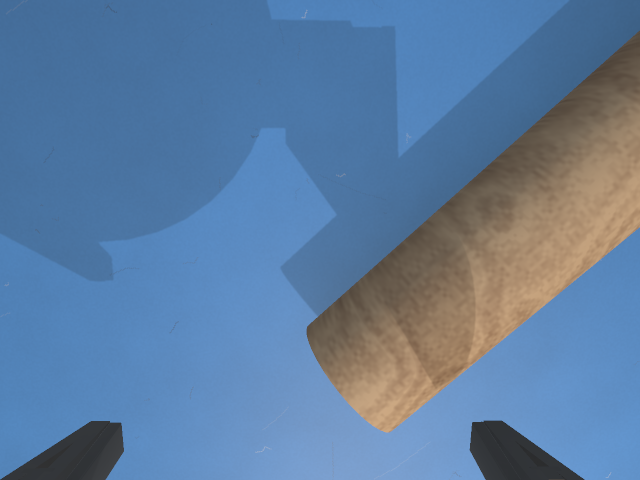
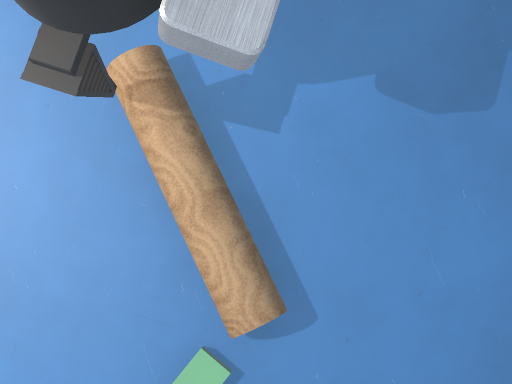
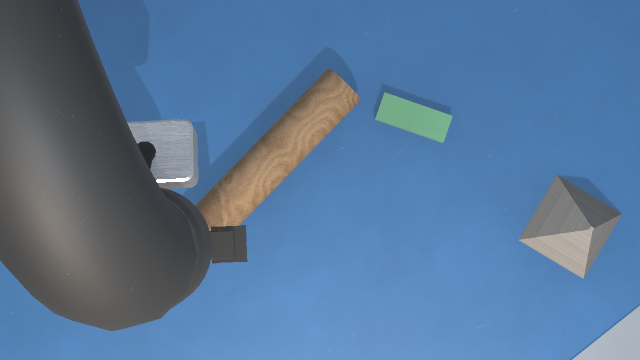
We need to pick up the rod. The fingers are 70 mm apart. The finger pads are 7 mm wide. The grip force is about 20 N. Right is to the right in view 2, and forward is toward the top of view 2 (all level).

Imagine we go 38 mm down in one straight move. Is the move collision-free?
No.
